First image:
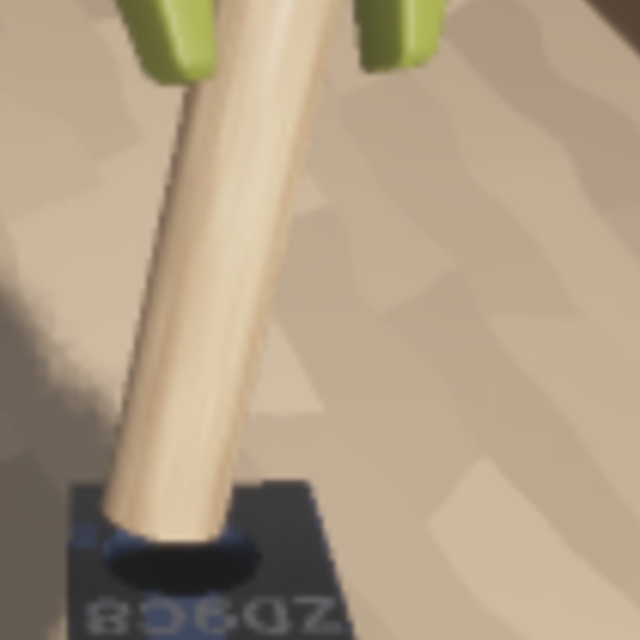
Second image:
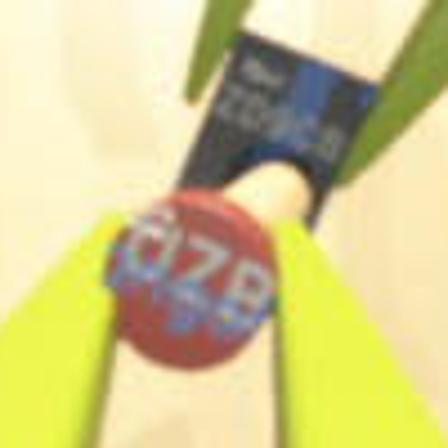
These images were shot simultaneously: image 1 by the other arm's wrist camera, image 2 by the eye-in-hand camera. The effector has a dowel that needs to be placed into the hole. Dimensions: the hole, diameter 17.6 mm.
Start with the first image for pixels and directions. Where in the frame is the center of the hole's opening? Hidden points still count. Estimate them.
[182, 555]
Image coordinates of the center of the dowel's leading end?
[162, 513]
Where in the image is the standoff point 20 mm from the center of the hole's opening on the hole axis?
[187, 388]
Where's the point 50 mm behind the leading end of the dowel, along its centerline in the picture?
[259, 64]
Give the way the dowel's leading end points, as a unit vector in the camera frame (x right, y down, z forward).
[-0.21, 0.93, 0.30]
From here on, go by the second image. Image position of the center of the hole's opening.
[267, 185]
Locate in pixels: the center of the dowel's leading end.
[274, 200]
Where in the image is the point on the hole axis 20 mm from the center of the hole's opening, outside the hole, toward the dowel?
[271, 200]
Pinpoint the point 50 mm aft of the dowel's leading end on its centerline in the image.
[227, 244]
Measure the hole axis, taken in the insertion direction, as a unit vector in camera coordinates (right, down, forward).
[0.01, 0.03, 1.00]
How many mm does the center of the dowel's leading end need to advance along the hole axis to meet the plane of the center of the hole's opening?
4.2 mm
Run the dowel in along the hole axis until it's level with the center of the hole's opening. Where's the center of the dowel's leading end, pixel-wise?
[274, 197]
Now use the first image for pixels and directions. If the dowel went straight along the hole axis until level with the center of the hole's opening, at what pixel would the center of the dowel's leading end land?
[161, 547]
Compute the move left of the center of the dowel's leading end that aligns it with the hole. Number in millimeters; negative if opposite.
-2.3
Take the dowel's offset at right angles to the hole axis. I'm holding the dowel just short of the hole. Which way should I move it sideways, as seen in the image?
Right.
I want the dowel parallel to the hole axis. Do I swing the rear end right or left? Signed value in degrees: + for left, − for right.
10
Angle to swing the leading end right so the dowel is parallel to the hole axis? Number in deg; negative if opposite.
10
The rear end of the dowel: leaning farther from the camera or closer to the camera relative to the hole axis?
Farther
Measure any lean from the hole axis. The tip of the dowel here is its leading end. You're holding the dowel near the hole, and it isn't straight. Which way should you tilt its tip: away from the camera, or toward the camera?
away
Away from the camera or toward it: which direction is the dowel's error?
Away from the camera.
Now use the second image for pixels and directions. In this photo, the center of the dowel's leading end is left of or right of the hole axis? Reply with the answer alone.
Right
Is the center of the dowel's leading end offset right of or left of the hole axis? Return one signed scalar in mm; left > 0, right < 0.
-1.3
